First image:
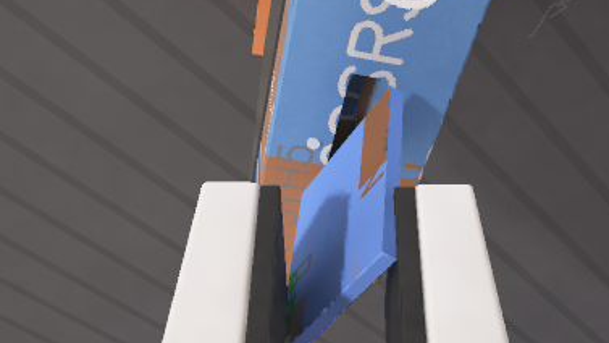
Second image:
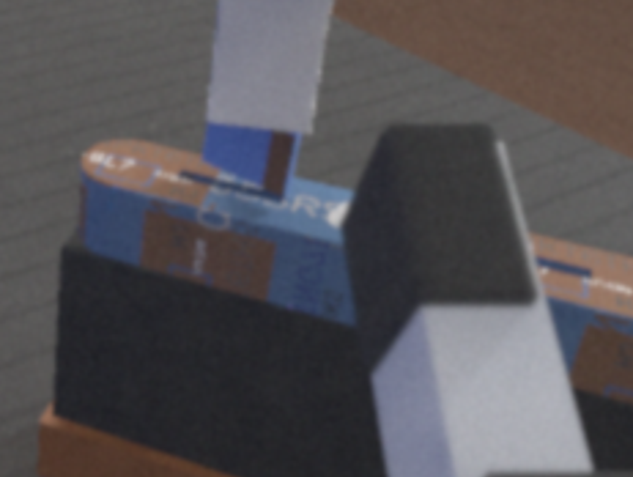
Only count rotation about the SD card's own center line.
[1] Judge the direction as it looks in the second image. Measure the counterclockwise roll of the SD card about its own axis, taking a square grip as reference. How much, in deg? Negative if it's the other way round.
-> -31.8
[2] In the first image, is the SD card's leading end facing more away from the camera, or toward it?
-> Away
